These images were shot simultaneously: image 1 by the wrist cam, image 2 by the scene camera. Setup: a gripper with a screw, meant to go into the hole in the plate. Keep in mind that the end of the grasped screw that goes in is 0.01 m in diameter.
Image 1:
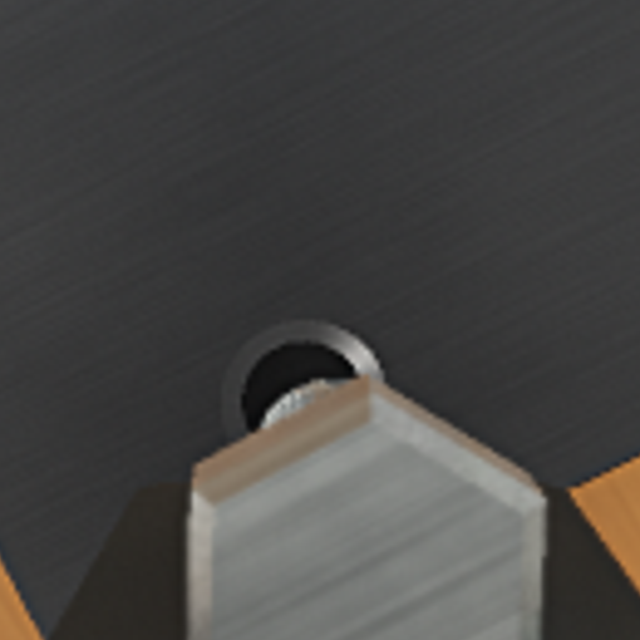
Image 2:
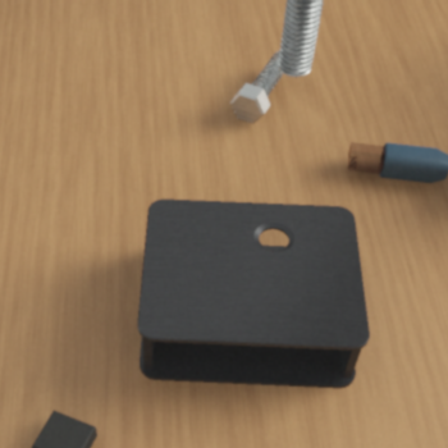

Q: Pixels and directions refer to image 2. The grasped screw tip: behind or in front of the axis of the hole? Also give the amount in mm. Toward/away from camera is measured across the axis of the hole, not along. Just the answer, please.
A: in front, 6 mm
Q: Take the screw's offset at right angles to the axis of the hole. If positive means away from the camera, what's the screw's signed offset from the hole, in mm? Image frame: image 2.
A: -6 mm
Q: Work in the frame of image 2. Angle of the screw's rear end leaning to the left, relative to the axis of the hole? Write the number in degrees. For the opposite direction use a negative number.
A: 0
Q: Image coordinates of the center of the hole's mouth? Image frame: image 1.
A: x=303, y=404
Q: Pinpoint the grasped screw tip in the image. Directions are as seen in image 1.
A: x=335, y=456
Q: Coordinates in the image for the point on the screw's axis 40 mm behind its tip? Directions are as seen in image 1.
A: x=361, y=579
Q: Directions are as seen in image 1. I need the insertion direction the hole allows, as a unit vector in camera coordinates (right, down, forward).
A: [0.00, -0.21, 0.98]
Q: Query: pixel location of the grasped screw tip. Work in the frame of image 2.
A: x=294, y=67
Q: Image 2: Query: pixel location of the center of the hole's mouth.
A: x=274, y=237
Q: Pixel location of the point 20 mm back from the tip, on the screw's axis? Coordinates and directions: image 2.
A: x=304, y=4
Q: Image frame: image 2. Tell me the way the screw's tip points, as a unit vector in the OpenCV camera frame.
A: [-0.01, 0.60, 0.80]
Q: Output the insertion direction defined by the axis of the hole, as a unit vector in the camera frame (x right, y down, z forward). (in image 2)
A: [-0.01, 0.60, 0.80]
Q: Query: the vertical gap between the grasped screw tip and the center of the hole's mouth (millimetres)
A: 79 mm
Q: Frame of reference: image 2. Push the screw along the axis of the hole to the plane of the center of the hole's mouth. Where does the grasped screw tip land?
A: x=266, y=247
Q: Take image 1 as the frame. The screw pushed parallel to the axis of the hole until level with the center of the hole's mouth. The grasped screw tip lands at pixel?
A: x=309, y=334
